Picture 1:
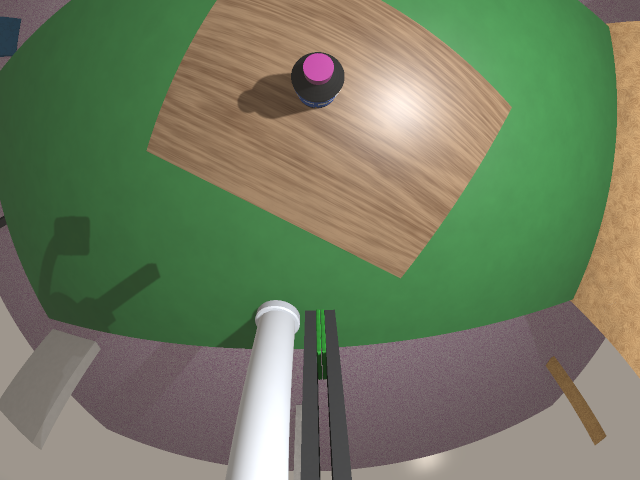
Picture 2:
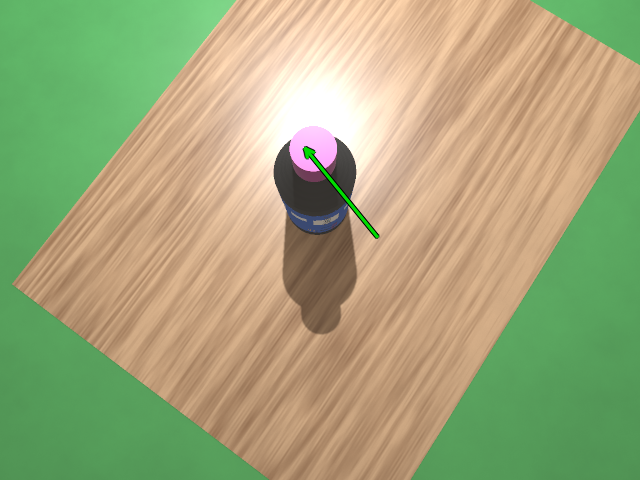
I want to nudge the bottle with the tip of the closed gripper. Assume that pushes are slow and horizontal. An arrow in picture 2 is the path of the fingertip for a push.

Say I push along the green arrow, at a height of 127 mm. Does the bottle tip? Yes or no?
Yes
